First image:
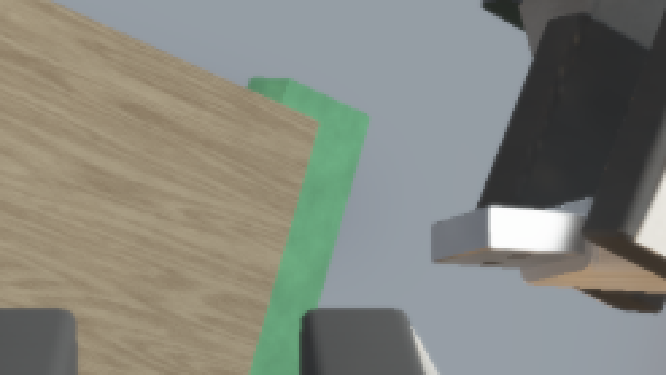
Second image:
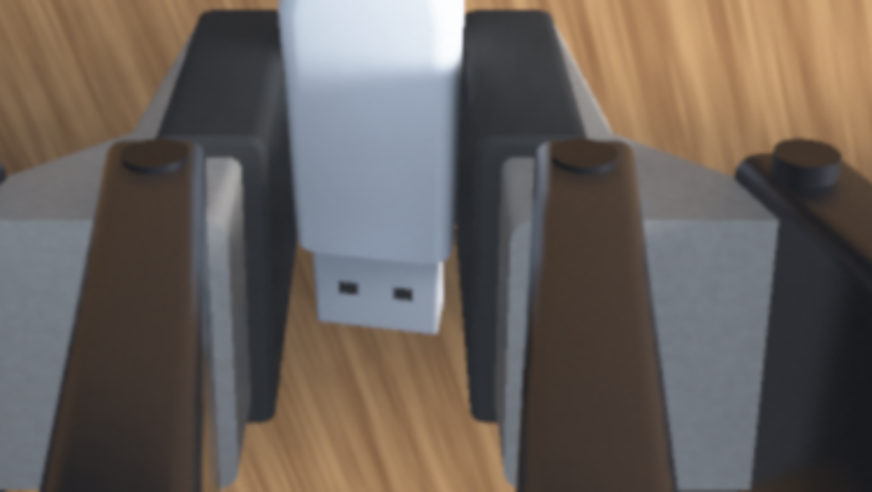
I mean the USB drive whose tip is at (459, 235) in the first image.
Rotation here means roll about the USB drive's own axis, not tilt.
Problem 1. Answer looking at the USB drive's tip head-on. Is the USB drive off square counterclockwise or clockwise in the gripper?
Counterclockwise

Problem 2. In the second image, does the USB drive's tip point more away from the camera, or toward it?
Away

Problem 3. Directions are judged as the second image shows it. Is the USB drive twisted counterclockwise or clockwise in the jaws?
Clockwise

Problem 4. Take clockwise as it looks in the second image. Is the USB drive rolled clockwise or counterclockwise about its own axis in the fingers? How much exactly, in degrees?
9° clockwise
